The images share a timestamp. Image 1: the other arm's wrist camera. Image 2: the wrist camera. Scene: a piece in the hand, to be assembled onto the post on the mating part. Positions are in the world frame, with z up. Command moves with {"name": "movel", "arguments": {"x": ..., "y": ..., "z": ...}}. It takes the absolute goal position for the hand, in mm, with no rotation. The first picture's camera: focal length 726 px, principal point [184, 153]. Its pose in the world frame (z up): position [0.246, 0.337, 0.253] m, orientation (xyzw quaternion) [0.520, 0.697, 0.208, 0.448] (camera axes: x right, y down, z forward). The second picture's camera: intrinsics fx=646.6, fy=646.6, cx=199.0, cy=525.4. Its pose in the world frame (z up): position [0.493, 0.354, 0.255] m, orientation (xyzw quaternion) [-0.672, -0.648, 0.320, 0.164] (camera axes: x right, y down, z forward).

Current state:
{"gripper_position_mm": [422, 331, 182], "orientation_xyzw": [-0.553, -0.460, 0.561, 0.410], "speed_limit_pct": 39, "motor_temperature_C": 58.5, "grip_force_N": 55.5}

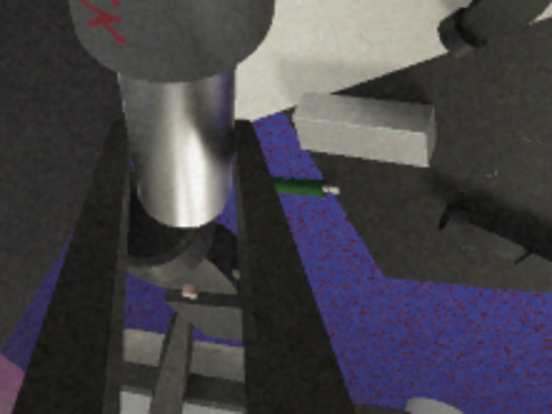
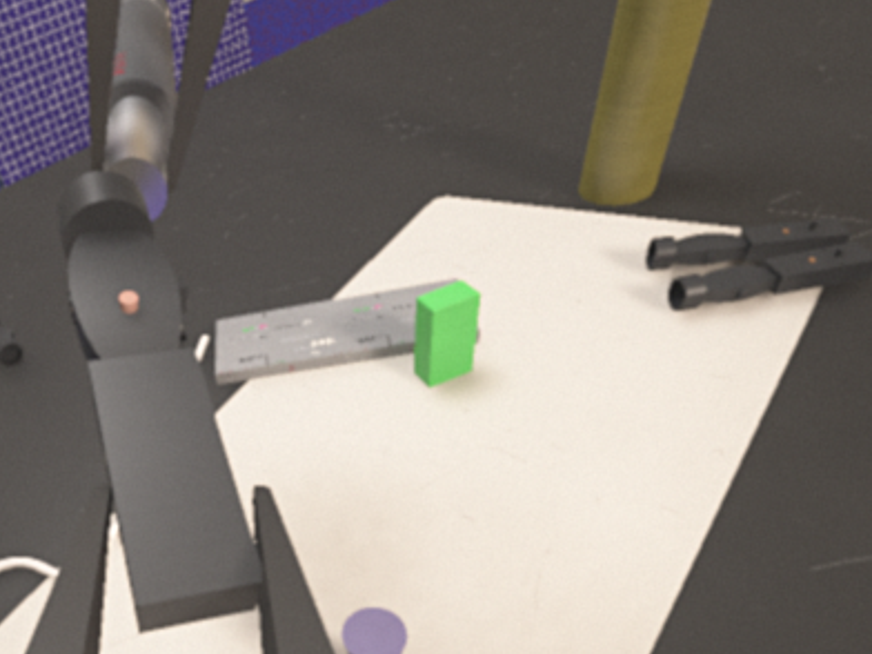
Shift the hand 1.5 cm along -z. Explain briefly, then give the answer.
Now at [422, 331, 182]
Move by [0, 0, -15]
x: 422 + 0 = 422
y: 331 + 0 = 331
z: 182 - 15 = 167
=> {"name": "movel", "arguments": {"x": 422, "y": 331, "z": 167}}
